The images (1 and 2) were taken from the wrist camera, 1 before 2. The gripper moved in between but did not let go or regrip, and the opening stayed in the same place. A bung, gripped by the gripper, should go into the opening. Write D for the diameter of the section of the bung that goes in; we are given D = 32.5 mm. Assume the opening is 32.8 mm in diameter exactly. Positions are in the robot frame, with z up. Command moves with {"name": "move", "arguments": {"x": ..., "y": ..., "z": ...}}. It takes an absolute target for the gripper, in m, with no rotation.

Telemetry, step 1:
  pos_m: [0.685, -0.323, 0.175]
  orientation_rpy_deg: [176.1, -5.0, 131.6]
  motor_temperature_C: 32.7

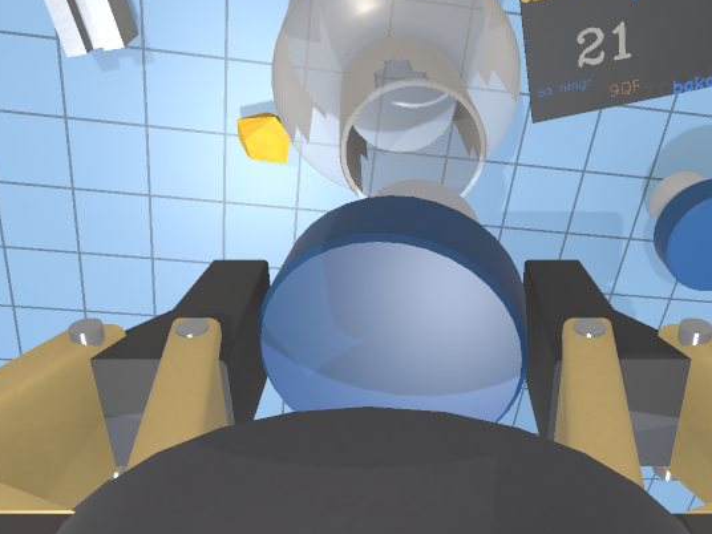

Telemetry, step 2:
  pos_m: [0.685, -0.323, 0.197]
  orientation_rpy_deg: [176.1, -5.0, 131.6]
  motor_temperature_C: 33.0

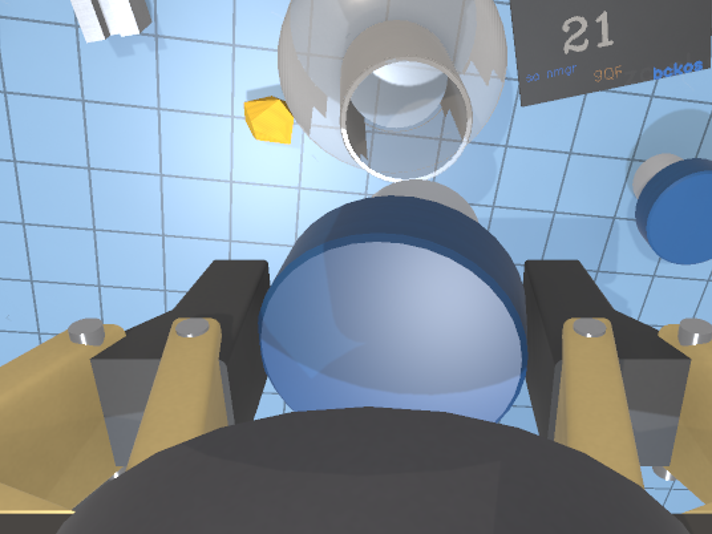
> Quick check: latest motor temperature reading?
33.0 C
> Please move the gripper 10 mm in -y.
{"name": "move", "arguments": {"x": 0.685, "y": -0.333, "z": 0.197}}
